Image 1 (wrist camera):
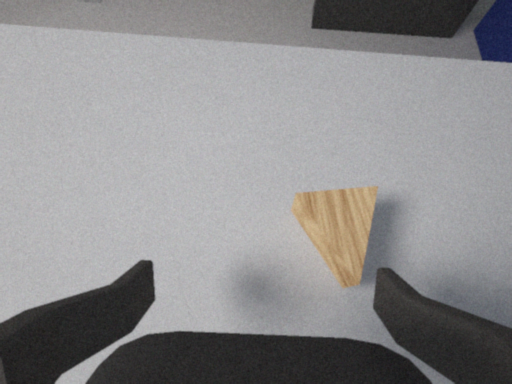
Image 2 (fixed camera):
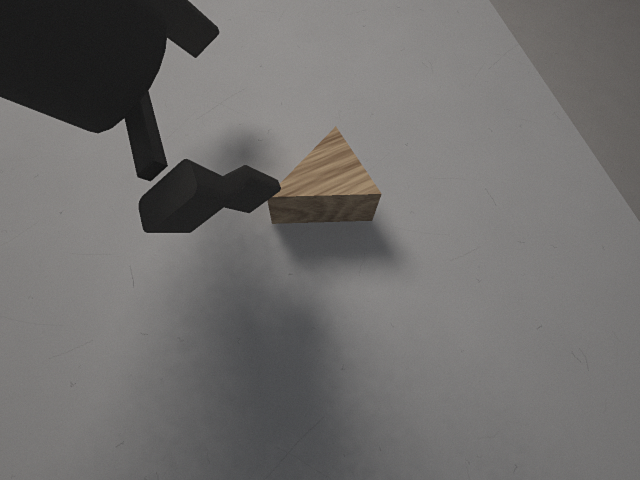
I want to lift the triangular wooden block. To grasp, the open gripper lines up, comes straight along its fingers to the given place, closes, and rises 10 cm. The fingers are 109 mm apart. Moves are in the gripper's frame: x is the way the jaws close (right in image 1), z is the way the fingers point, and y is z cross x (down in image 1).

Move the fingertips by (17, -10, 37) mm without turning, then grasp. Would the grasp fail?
No
